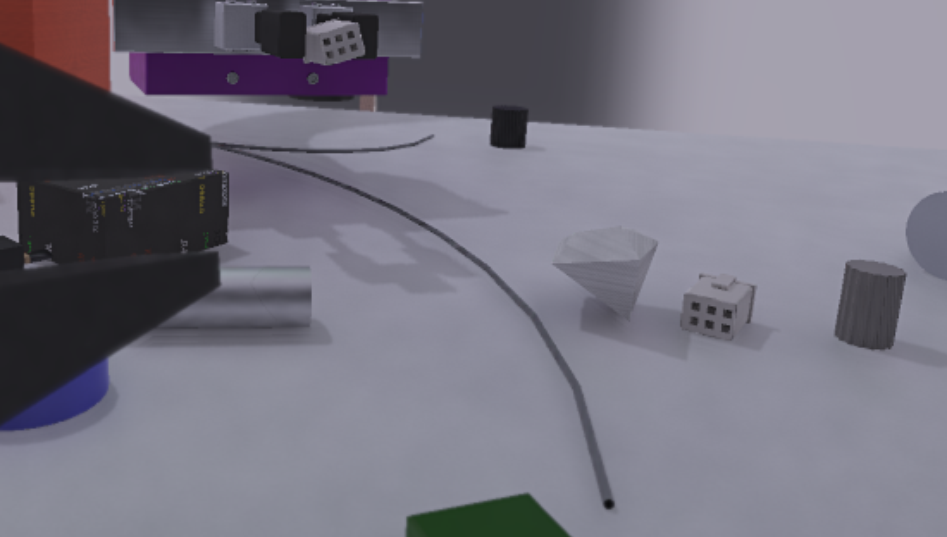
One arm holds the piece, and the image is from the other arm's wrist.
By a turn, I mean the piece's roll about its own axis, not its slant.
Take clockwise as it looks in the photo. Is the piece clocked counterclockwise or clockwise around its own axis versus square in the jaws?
Counterclockwise
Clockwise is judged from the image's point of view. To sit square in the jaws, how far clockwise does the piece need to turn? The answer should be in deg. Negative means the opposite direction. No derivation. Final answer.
16.9
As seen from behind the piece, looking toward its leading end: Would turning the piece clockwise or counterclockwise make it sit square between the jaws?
Counterclockwise
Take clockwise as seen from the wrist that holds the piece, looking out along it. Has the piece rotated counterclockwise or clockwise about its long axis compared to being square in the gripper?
Clockwise
